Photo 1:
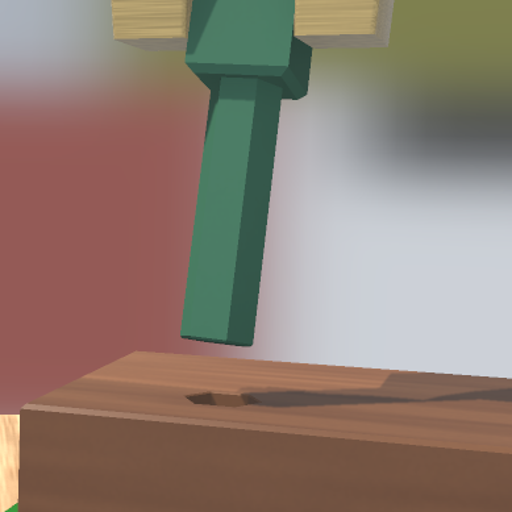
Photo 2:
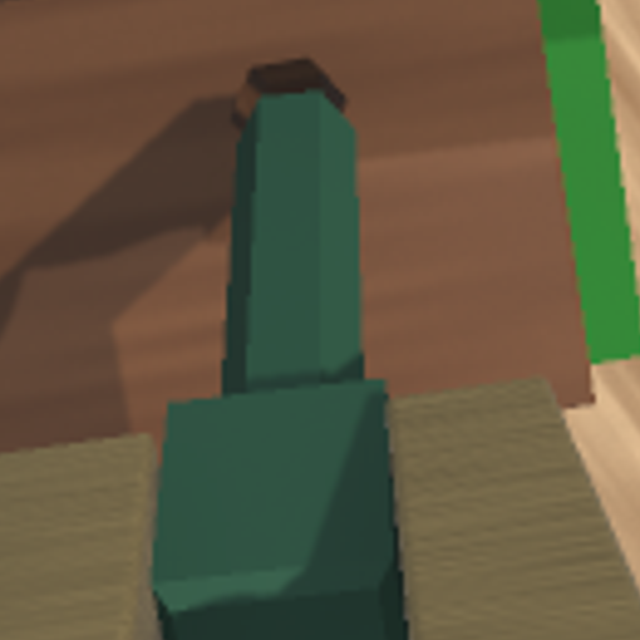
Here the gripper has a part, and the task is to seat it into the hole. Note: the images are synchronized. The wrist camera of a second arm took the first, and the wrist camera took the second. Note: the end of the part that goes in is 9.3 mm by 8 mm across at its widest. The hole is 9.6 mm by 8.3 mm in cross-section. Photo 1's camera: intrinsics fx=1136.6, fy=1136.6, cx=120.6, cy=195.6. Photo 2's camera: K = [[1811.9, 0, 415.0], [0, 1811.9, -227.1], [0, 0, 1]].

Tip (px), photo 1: (215, 342)
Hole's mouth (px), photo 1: (222, 398)
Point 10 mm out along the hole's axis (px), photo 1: (224, 318)
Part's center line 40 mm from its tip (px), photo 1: (253, 29)
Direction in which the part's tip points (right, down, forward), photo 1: [-0.13, 0.98, -0.14]
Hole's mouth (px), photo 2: (288, 110)
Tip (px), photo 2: (296, 134)
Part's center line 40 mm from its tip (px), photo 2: (289, 557)
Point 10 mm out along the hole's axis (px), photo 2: (289, 166)
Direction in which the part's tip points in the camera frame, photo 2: [-0.05, -0.43, 0.90]
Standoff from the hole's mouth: 7.1 mm
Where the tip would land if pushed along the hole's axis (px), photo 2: (295, 96)
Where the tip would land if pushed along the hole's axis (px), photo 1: (214, 400)
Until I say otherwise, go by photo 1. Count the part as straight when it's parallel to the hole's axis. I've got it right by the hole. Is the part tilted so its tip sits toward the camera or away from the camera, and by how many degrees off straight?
Tip toward the camera, 10°
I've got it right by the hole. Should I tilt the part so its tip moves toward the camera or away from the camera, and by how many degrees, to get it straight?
Tip away from the camera, 10°
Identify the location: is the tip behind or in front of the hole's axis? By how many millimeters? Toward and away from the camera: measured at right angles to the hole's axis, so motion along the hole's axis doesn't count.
In front, 0.9 mm
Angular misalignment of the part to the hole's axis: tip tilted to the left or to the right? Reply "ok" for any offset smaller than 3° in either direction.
Left
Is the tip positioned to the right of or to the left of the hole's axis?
Left
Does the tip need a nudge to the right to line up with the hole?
Yes
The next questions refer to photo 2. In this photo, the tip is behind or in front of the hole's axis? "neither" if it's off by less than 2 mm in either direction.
neither
